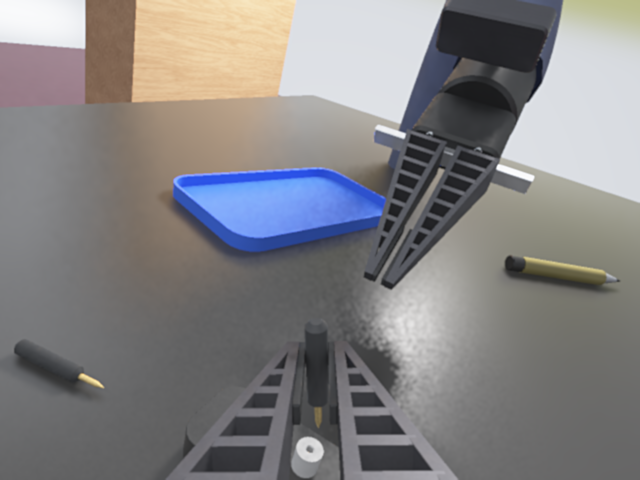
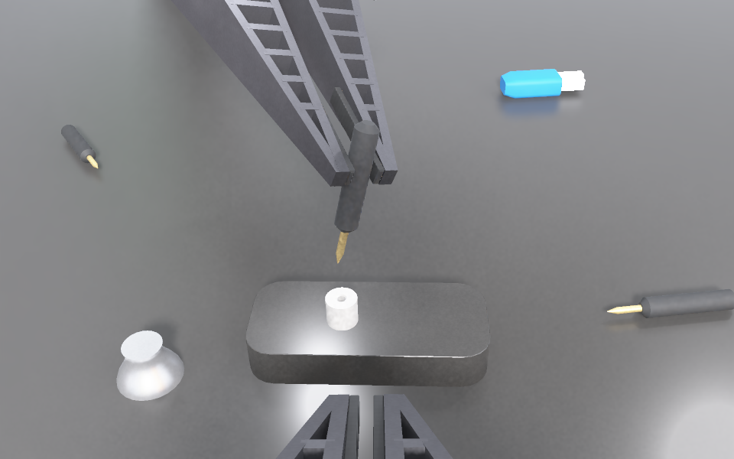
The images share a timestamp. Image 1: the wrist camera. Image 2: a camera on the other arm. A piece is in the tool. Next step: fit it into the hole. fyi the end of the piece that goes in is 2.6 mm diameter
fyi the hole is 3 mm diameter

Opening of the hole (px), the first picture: [310, 449]
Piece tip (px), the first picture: [318, 427]
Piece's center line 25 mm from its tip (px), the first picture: [317, 379]
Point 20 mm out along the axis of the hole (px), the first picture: [321, 415]
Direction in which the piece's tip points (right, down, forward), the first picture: [0.01, 0.89, 0.45]
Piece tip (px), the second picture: [337, 263]
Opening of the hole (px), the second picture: [341, 298]
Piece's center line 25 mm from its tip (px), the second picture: [351, 198]
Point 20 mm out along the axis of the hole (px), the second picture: [338, 253]
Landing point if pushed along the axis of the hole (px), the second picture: [339, 295]
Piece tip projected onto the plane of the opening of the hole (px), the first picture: [309, 452]
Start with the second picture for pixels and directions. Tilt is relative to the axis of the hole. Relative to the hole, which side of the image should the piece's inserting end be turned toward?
Right
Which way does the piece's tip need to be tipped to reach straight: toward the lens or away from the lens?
Away from the lens, by 6°.
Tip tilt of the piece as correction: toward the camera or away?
As correction, the tip should be tilted 6° away from the camera.
